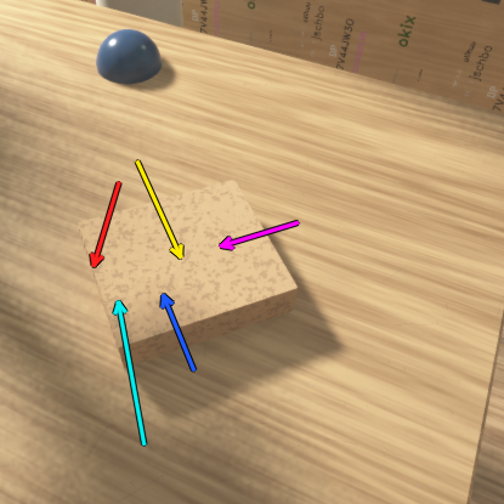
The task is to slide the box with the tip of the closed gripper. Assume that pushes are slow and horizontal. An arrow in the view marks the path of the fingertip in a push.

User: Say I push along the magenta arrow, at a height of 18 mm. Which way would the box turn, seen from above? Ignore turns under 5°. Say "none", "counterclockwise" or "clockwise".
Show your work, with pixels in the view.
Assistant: The push goes from (297, 222) to (221, 245).
In the view, it goes mostly left.
The center of mass is at (183, 266). Projected to the push's height, it's at (183, 258).
The push's line passes through the center of mass.
Pushing left, through the center of mass, slides it with almost no turn.
Answer: none
